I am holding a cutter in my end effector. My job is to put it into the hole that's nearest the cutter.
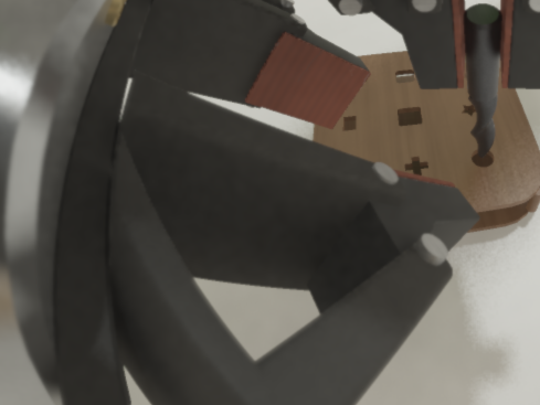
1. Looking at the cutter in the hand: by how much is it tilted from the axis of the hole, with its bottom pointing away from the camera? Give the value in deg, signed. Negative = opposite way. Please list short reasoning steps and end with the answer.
Bottom at [482, 147]
50 mm back along its center line: [482, 73]
If it were straight, that would be at [497, 48]
The difference has a component of 22.7 px closer to the camera
At about 2.04 px/mm, that's 22.7 / 2.04 = 11.1 mm
Its top leans asin(11.1 / 50) = 13° that way, so its bottom points farther from the camera
Final answer: +13
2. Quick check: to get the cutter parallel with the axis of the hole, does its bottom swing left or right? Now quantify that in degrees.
left, 4°
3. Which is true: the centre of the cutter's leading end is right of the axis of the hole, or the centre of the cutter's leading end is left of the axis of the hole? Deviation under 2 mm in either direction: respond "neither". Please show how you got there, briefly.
Bottom at [482, 147], hole at [482, 157]
Gap along the axis ≈ 6.9 mm
Pushed straight in, it lands at [481, 157]
Its miss has a component of 1.6 px left
Scale that way ≈ 2.36 px/mm
Offset = 1.6 / 2.36 = 0.7 mm
Final answer: neither
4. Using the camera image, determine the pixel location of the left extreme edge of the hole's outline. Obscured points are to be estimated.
[471, 156]
